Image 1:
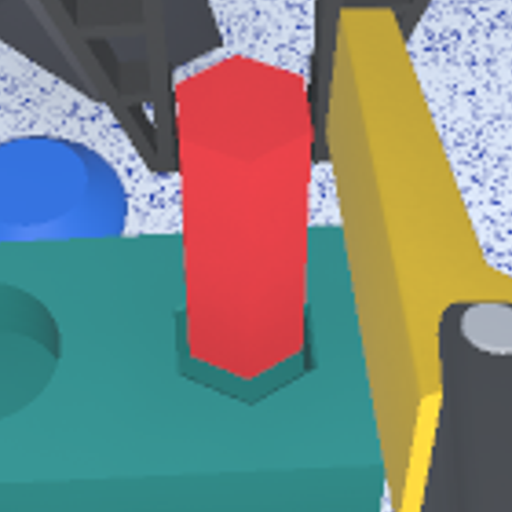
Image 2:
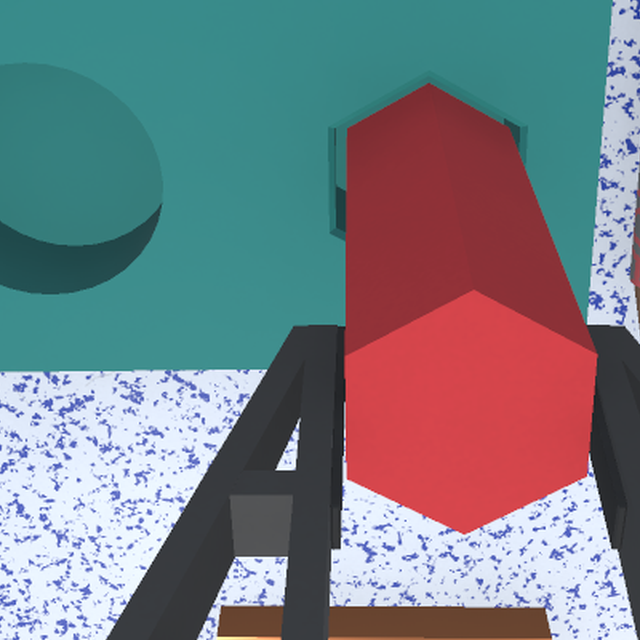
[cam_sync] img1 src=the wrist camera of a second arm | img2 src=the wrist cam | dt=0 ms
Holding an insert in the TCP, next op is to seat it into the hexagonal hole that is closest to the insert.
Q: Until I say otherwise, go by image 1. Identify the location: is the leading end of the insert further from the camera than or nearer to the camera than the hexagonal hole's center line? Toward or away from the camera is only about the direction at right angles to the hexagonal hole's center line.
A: further
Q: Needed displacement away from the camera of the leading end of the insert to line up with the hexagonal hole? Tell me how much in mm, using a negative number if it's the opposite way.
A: -1.9
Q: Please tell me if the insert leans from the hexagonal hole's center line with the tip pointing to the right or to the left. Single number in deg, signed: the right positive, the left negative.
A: 0
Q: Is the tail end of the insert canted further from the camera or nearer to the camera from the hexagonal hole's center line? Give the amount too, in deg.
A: 0 degrees
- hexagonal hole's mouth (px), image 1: (244, 336)
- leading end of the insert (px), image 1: (243, 325)
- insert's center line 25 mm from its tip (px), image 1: (243, 255)
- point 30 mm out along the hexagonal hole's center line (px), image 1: (245, 252)
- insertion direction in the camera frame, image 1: [0.05, 0.69, 0.72]
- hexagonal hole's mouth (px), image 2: (427, 180)
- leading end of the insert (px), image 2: (427, 172)
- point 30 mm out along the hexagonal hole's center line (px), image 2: (441, 261)
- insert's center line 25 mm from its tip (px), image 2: (438, 237)
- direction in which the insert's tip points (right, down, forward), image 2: [-0.02, -0.39, 0.92]
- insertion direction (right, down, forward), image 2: [-0.02, -0.39, 0.92]
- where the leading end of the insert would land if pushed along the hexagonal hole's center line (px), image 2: (426, 168)
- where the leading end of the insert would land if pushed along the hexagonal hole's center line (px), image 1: (243, 329)
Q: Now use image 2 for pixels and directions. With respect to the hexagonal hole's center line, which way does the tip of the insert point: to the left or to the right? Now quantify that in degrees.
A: 0 degrees
